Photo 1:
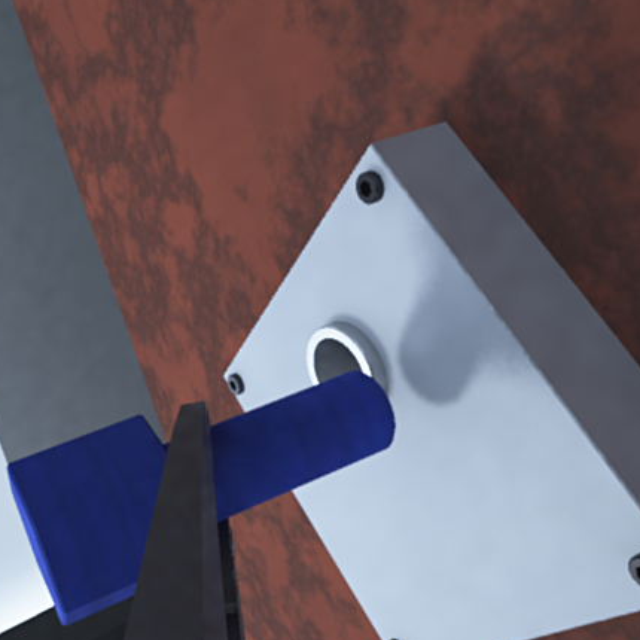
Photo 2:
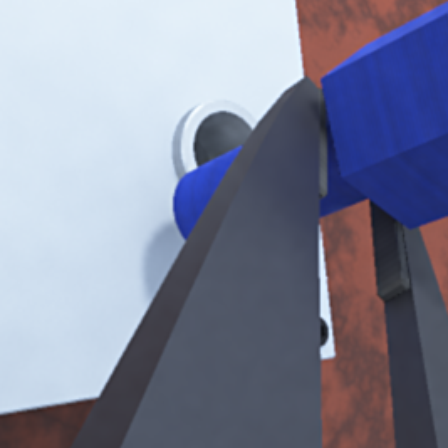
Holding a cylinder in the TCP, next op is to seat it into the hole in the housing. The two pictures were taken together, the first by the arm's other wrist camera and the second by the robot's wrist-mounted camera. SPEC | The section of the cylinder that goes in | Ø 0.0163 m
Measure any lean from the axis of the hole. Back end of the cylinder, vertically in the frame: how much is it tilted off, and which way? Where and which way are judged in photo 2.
6°, up

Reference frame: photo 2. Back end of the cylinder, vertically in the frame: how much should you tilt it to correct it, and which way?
6°, down

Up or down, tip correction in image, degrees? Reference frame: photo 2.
Up 6°

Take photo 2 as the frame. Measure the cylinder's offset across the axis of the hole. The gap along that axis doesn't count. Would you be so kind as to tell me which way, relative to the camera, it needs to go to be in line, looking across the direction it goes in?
Away from the camera

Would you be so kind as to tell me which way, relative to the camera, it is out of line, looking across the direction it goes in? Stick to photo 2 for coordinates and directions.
Toward the camera

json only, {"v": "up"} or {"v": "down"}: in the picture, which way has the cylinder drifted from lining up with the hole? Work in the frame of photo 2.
{"v": "down"}

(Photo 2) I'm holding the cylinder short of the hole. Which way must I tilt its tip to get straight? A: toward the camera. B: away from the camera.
B

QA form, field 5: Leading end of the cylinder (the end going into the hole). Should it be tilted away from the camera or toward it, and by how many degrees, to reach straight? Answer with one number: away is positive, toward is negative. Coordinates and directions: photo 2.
6°

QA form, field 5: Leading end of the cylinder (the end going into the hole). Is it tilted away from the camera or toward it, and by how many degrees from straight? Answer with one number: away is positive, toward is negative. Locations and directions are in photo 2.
-6°
